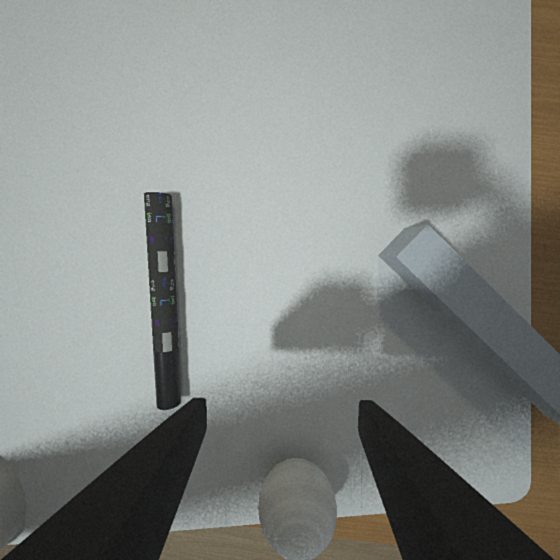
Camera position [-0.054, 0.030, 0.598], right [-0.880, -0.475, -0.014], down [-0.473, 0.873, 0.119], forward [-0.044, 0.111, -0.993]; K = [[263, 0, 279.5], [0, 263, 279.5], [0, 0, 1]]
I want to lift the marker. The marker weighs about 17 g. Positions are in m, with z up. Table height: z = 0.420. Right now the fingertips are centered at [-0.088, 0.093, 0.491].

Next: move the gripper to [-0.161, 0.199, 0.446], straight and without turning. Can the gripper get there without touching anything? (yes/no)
yes

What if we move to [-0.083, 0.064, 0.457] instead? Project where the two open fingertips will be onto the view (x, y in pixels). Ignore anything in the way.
[239, 328] and [360, 329]

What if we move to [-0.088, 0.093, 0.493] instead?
[205, 415] and [359, 417]

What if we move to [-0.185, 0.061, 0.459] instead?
[404, 408] and [524, 410]

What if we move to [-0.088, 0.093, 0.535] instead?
[158, 515] and [405, 520]
